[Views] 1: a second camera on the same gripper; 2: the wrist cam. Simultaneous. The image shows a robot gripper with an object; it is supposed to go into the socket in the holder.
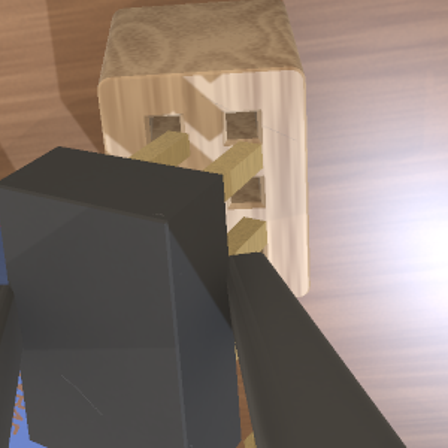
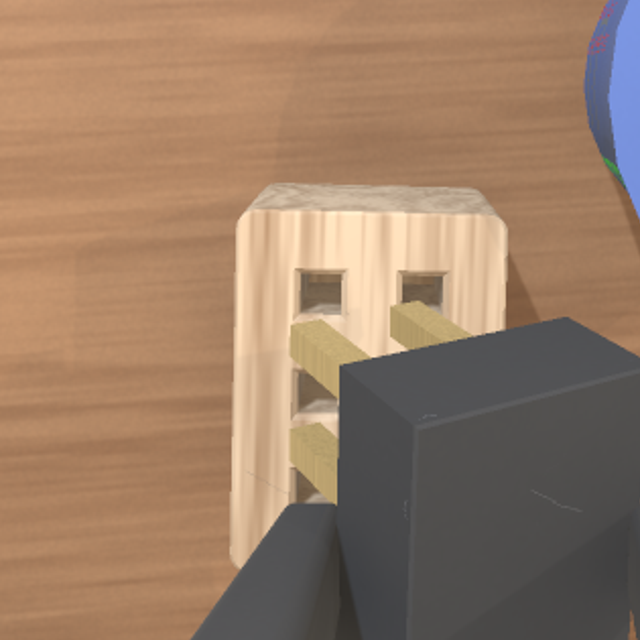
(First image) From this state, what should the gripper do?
Swing the object's tail end 29 degrees right and 8 degrees farther from the camera, pivoting on its leading end. Turn it 3 degrees clockwise, as seen from its tail end. Shift the object 1.5 mm left and 1.1 mm farther from the camera. Then push it straight in.

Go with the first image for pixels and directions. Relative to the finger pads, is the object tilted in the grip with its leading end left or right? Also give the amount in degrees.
right, 34 degrees
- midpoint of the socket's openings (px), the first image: (208, 194)
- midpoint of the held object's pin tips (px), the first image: (219, 222)
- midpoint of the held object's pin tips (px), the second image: (353, 428)
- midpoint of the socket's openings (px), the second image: (368, 395)
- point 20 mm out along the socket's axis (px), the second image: (367, 452)
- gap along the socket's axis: 9.1 mm
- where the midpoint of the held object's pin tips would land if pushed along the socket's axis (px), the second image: (355, 404)
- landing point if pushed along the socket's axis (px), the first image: (217, 188)

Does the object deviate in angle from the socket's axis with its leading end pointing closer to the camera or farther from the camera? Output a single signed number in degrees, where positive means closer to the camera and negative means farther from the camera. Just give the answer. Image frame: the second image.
+9

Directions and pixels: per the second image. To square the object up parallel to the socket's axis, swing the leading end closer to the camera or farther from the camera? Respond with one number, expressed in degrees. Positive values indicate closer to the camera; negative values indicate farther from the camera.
-9

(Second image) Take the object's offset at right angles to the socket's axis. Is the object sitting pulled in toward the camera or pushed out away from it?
Pushed out away from the camera, 1.1 mm.
